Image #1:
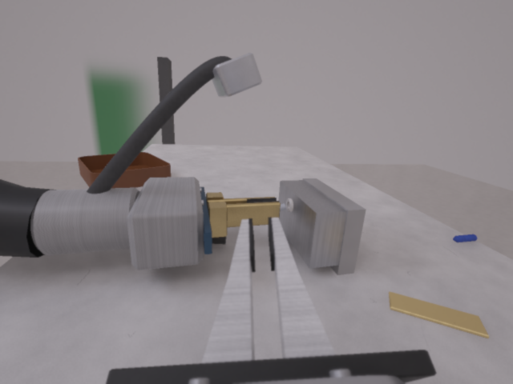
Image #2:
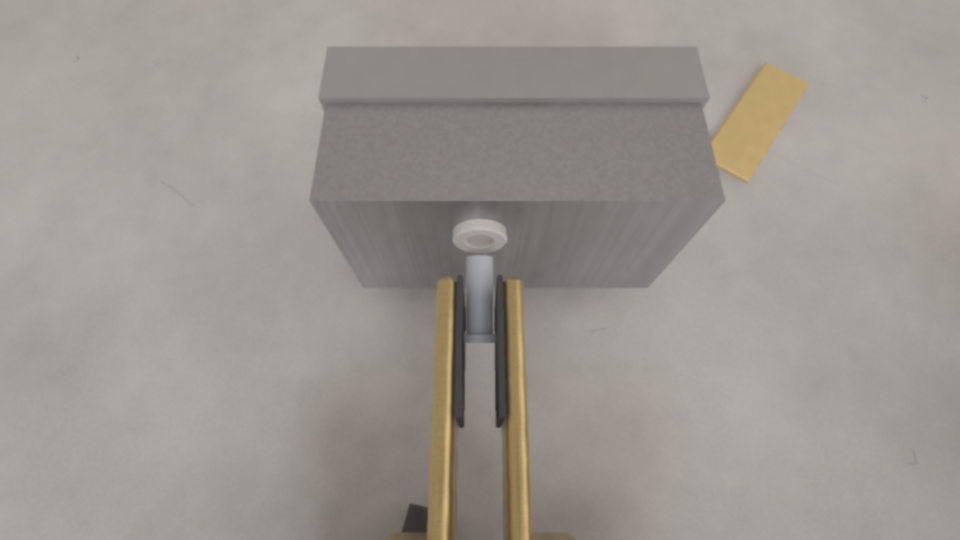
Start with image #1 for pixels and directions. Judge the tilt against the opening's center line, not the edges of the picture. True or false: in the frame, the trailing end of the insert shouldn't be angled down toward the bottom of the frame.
True
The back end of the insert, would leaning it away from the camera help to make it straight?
No
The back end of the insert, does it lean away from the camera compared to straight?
Yes
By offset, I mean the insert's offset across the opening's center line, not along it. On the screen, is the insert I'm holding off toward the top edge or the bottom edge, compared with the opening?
bottom
